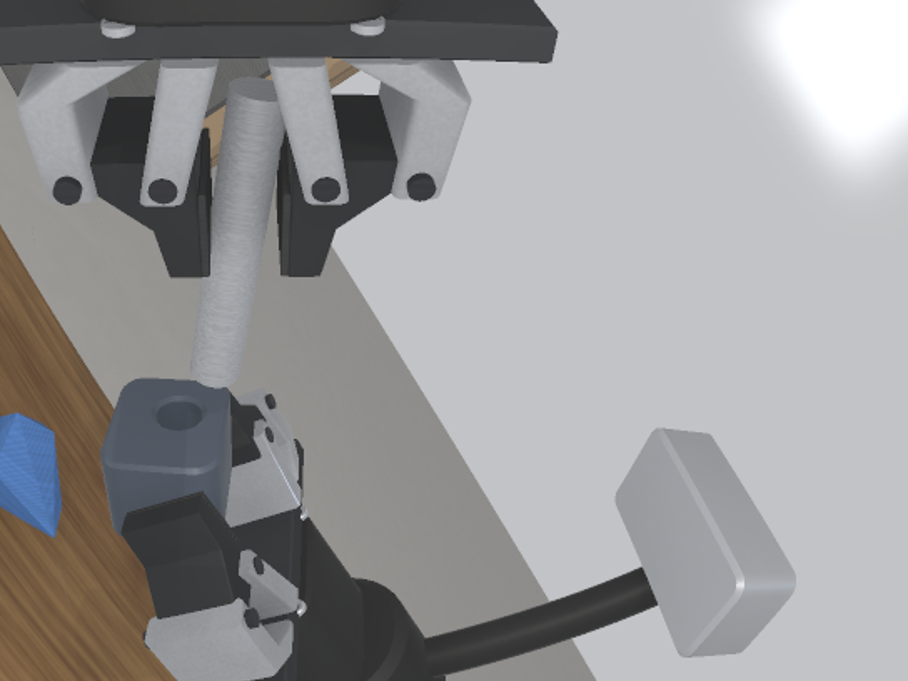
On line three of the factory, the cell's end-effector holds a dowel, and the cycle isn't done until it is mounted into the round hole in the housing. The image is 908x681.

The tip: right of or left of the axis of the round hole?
Right
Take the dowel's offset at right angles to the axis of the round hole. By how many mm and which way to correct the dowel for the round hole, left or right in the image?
8.5 mm left
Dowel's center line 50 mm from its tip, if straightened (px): (207, 147)
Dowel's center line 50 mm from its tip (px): (248, 161)
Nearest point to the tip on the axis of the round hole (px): (174, 348)
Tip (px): (214, 370)
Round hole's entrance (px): (179, 412)
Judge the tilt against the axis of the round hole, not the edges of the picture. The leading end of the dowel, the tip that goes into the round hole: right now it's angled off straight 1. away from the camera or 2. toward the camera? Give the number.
1
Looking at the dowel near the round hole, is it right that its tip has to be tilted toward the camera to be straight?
Yes
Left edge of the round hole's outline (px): (155, 413)
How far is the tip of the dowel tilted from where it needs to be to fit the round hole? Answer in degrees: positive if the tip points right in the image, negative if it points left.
-8.0°
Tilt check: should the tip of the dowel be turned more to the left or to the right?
right
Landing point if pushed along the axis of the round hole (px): (217, 435)
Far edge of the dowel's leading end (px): (213, 353)
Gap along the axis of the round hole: 18.5 mm
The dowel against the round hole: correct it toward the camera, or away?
away
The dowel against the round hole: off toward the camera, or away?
toward the camera
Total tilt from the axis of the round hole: 10.7 degrees
